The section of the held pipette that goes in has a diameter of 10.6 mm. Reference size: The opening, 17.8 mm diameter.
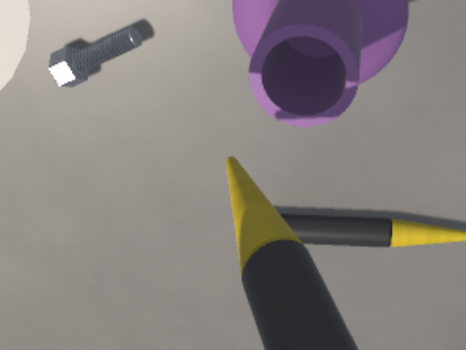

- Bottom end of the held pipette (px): (231, 161)
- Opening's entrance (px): (303, 76)
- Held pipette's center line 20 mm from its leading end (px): (254, 216)
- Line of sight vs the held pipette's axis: 29.9°
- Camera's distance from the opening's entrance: 15.6 cm
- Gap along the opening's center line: 15.0 mm
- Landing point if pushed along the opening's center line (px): (244, 126)
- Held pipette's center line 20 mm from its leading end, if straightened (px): (208, 219)
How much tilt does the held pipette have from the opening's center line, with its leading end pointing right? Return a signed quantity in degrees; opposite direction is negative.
-20.8
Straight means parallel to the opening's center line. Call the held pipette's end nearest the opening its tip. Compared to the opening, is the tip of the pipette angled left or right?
Left.
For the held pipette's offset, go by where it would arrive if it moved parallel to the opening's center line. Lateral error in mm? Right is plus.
-8.5 mm
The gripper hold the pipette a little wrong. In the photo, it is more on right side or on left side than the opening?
Left side
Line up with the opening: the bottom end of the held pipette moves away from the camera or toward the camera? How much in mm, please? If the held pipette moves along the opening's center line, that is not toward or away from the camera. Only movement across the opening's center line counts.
15.1 mm toward
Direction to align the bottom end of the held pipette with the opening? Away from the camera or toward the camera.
Toward
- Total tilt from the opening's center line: 21.9°
